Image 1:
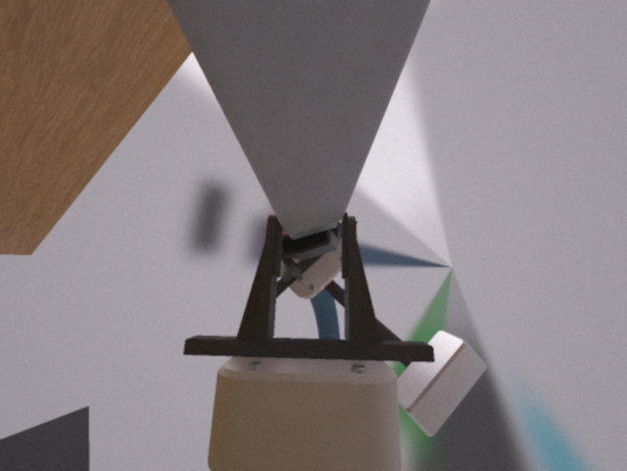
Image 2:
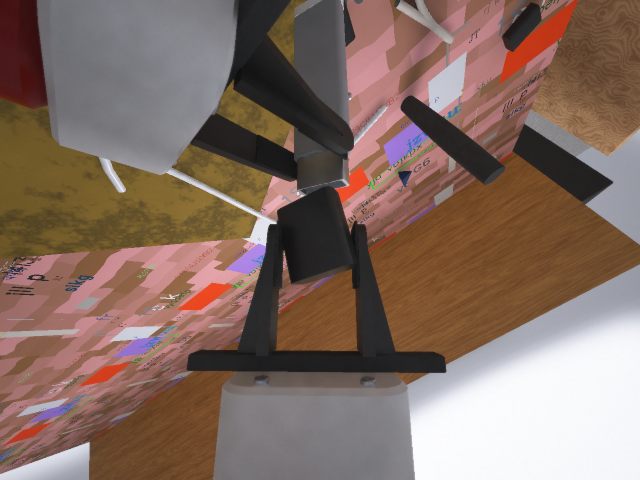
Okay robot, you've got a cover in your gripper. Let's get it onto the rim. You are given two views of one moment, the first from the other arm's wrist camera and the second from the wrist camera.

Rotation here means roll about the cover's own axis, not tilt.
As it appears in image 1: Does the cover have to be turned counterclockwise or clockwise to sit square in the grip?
counterclockwise
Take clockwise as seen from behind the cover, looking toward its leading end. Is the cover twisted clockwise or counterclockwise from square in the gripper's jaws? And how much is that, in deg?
counterclockwise, 28.5 degrees
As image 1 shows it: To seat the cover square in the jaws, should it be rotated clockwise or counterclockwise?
counterclockwise
